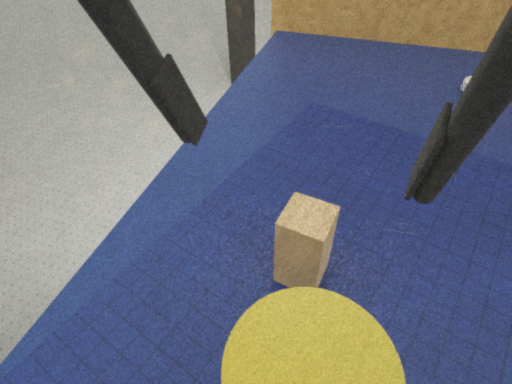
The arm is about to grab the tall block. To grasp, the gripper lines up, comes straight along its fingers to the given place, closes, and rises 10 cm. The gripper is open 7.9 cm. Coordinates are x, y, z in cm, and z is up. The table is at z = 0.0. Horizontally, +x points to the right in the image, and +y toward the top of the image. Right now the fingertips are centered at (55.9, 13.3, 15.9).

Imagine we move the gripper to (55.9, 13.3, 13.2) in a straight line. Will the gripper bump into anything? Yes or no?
No
